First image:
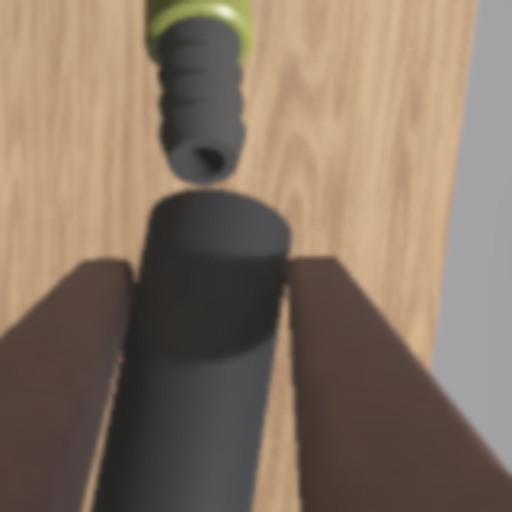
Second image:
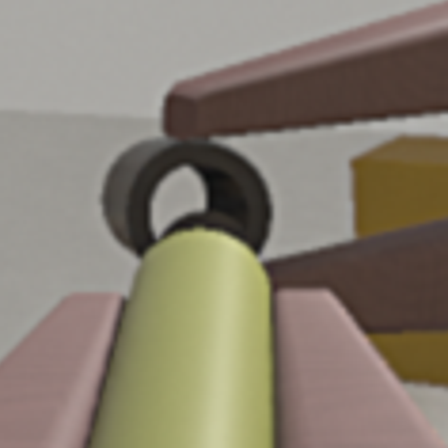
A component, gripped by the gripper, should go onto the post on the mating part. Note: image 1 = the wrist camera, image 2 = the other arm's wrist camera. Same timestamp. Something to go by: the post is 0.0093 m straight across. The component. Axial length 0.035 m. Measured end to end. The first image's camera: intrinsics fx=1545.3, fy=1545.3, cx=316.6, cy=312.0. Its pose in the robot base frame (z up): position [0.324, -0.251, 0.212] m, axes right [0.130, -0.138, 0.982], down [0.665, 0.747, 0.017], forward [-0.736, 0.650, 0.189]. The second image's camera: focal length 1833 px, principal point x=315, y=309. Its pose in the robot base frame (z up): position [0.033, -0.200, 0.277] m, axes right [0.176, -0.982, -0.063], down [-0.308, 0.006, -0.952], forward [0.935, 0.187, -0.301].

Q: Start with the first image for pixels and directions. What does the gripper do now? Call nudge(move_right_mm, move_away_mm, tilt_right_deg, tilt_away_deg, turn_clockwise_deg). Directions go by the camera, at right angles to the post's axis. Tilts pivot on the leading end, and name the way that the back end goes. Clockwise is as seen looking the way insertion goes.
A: nudge(-1.6, -0.9, 10, -8, 0)
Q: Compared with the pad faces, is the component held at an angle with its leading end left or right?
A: Right
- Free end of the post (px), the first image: x=203, y=162
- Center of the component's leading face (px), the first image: x=221, y=226
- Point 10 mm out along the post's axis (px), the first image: x=205, y=237
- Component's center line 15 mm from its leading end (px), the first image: x=198, y=358
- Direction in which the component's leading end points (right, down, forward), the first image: [0.12, -0.87, 0.47]
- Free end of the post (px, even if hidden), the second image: x=205, y=248
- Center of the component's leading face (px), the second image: x=200, y=213
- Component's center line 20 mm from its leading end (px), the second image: x=178, y=205
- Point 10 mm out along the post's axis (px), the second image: x=208, y=224
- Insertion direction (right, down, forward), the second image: [0.03, 0.27, -0.96]
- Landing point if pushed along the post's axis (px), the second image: x=197, y=232
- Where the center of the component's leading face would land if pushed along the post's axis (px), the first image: x=218, y=167
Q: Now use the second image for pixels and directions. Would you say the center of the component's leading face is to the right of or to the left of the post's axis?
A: Left
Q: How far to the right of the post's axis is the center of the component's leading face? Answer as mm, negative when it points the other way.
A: -1
